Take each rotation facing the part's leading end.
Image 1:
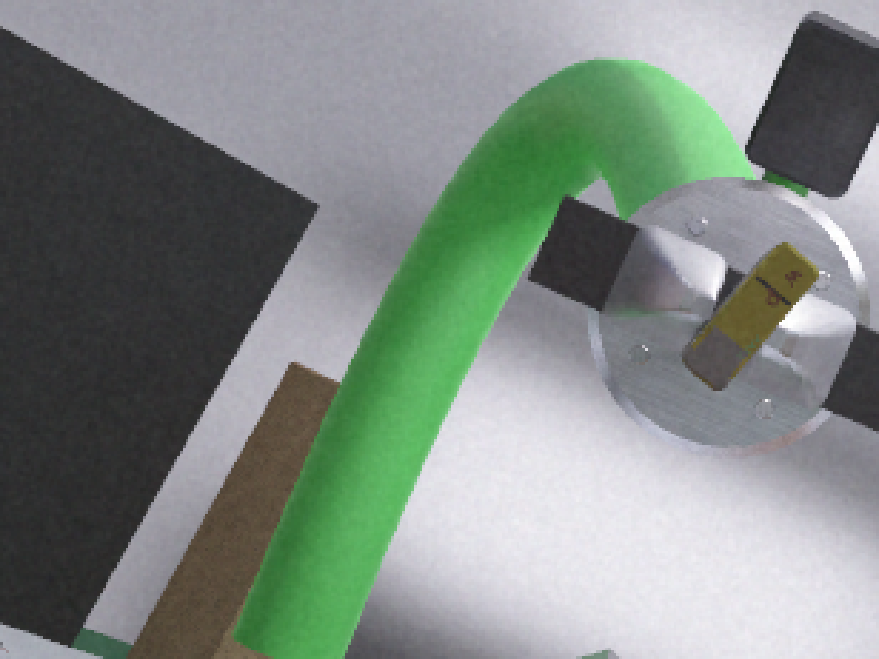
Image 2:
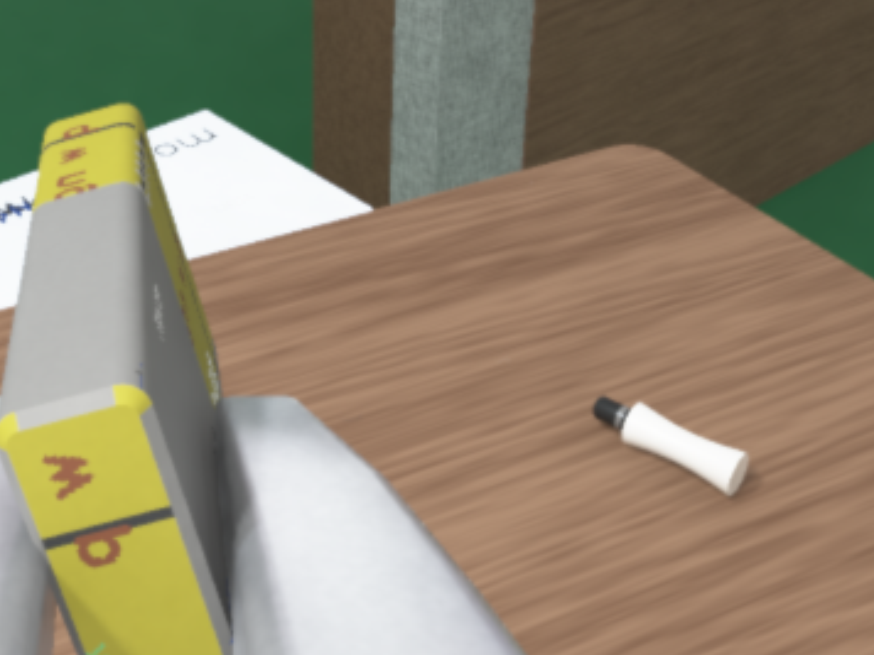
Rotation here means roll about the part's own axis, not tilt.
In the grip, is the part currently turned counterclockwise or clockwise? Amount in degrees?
Clockwise, 17°

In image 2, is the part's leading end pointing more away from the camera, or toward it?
Away

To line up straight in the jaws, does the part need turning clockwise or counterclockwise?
Counterclockwise
